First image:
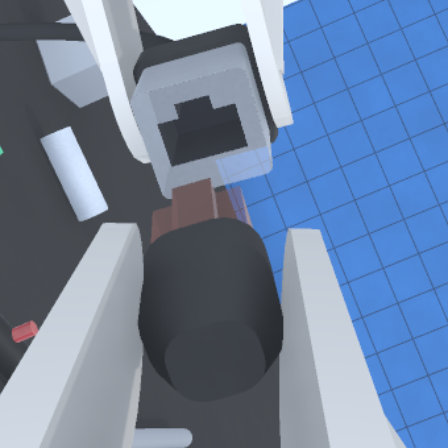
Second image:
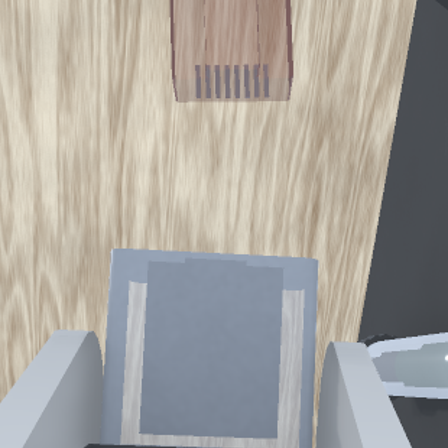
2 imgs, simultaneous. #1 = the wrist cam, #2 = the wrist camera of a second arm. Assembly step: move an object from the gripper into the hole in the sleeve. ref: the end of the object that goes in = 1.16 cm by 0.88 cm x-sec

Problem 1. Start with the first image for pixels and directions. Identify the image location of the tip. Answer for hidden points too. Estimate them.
(203,220)
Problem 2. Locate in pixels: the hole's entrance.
(202,135)
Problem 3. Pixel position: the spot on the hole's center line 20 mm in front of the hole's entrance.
(196,186)
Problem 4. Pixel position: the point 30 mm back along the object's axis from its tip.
(213,339)
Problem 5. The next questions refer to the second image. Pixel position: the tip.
(233,90)
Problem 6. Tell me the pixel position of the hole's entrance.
(216,271)
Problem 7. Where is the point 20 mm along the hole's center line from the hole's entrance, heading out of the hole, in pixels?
(226,60)
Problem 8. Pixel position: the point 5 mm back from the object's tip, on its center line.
(231,41)
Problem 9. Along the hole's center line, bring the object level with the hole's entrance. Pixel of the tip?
(224,281)
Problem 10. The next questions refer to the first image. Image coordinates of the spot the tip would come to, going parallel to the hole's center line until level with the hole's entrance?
(208,168)
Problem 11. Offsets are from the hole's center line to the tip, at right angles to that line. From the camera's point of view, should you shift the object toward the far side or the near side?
The near side
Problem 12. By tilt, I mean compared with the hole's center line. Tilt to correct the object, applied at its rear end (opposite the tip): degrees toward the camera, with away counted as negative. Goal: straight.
-2°
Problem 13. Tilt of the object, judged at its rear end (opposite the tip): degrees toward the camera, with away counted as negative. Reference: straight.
2°
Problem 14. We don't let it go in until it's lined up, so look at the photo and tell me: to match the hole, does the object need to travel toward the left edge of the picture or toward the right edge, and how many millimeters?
Toward the left edge, 1 mm
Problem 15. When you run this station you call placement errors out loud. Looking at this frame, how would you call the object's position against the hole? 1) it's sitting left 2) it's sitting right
2
